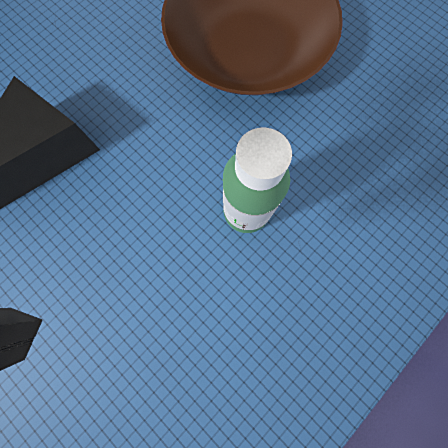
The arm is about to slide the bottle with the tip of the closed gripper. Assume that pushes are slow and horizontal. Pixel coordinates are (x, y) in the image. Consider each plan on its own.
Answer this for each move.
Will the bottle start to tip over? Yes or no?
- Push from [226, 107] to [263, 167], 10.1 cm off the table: Yes
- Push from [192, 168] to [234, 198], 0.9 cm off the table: No
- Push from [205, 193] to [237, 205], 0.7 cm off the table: No
